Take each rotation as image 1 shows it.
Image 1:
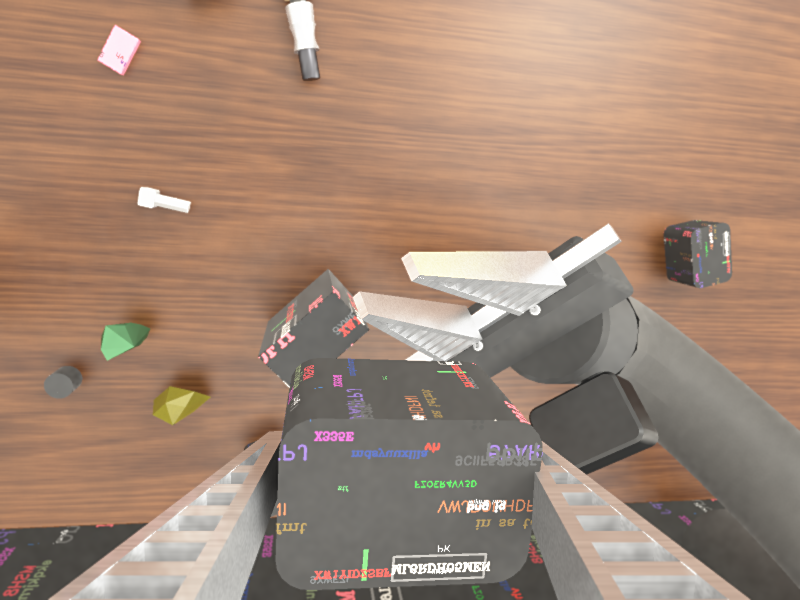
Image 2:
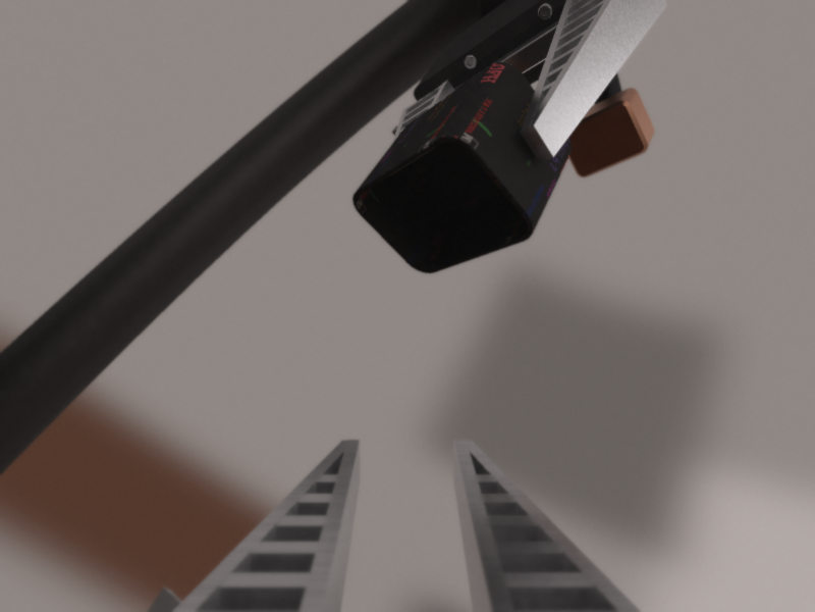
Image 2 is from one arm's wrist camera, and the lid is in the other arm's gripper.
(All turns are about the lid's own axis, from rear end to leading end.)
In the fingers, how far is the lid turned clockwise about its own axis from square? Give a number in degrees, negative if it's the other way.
4.3
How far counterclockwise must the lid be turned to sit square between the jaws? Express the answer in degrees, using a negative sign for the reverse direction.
4.3
